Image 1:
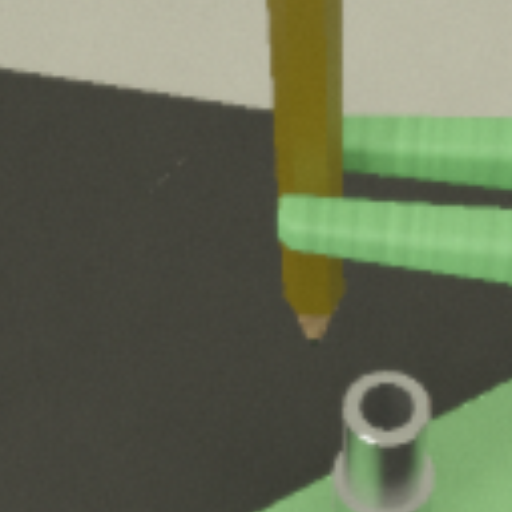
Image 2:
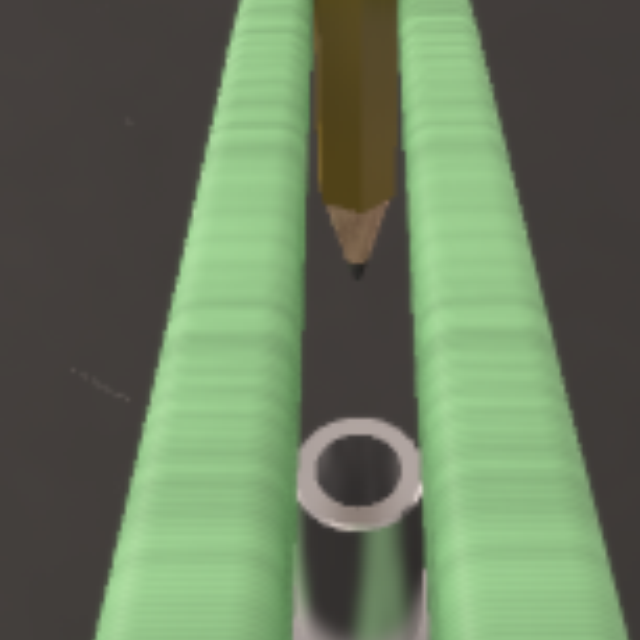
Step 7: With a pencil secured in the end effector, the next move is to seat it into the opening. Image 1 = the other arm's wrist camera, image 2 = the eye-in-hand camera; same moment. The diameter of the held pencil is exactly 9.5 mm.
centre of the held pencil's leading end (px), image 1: (315, 344)
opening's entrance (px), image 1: (387, 406)
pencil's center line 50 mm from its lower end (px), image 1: (309, 139)
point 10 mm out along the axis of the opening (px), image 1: (388, 375)
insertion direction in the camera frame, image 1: [-0.05, 0.44, 0.90]
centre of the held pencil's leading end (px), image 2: (357, 276)
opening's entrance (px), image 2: (358, 469)
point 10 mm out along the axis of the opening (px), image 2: (357, 408)
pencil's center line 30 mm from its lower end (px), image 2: (355, 67)
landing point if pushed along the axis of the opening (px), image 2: (358, 383)
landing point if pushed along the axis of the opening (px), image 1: (317, 400)

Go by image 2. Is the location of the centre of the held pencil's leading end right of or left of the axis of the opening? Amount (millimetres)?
0 mm

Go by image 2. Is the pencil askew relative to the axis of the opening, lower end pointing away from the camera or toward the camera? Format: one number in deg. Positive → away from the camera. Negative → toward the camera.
0

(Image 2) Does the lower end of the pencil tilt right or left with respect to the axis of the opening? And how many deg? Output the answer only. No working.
0 degrees

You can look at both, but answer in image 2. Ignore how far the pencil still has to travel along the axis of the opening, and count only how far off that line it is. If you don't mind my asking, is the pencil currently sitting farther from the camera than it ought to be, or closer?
farther

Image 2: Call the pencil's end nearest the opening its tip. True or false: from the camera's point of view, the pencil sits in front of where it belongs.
False
